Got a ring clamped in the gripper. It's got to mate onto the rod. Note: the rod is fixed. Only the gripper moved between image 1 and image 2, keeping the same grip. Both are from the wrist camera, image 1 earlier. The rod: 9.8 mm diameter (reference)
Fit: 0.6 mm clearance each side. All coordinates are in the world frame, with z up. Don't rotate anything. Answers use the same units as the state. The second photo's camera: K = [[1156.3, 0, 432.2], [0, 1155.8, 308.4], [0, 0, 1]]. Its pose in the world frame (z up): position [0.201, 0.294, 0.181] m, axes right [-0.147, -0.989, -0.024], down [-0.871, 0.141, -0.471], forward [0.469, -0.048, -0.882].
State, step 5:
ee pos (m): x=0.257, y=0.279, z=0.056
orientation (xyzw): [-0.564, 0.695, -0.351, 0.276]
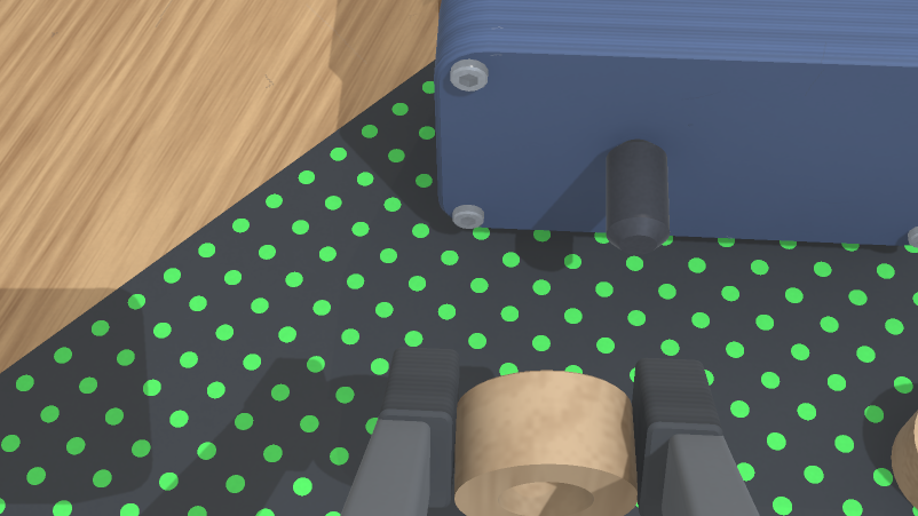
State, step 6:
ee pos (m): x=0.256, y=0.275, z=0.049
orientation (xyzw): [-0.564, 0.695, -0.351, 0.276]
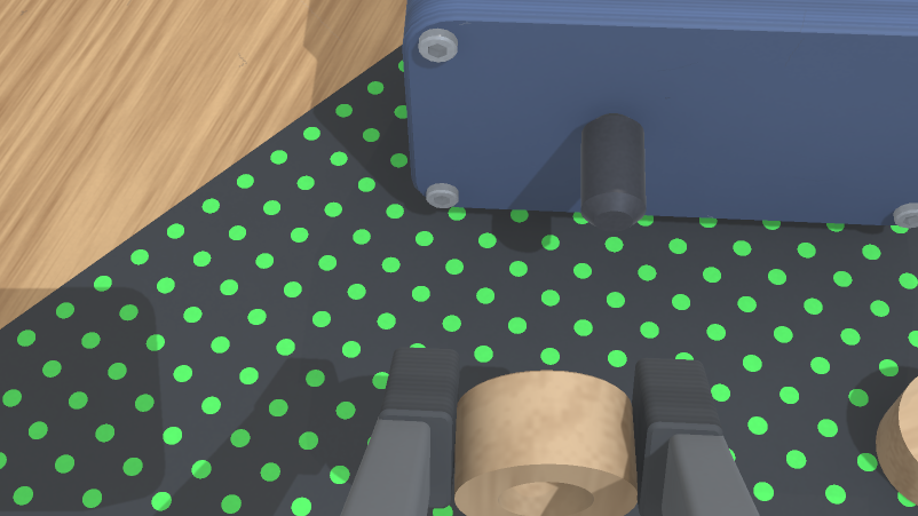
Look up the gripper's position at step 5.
x=0.257, y=0.279, z=0.056

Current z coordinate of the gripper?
0.049 m

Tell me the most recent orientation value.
[-0.564, 0.695, -0.351, 0.276]

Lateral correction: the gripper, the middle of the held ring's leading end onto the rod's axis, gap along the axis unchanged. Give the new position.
x=0.254, y=0.264, z=0.030

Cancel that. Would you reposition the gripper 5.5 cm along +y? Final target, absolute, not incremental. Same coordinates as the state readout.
x=0.256, y=0.330, z=0.049
